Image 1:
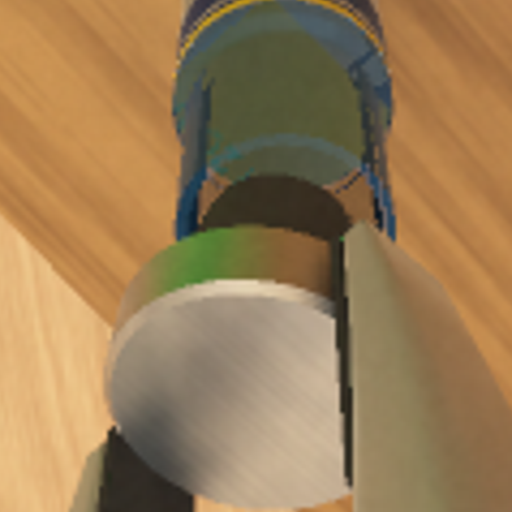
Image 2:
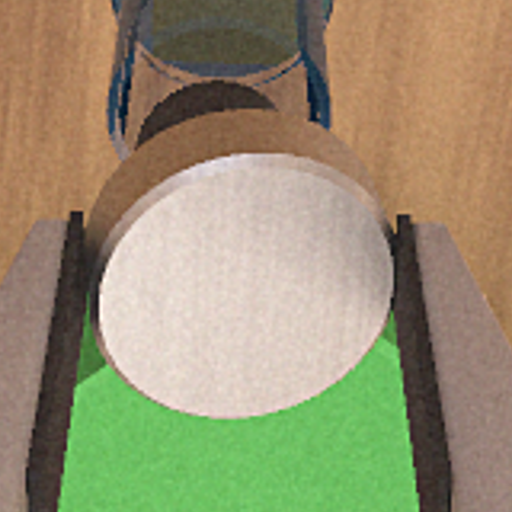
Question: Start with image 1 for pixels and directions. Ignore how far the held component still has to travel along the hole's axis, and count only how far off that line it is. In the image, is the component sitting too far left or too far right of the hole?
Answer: Left

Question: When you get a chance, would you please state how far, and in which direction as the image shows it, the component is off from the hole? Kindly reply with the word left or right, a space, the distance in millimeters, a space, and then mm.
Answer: left 1 mm

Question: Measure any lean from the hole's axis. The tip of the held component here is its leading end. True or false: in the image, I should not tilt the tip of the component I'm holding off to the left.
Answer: False

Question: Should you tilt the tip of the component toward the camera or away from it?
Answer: away

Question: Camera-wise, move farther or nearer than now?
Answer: Farther

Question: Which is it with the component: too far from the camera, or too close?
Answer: Too close to the camera, 2 mm.

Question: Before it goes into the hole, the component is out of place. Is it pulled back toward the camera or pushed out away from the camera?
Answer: Pulled back
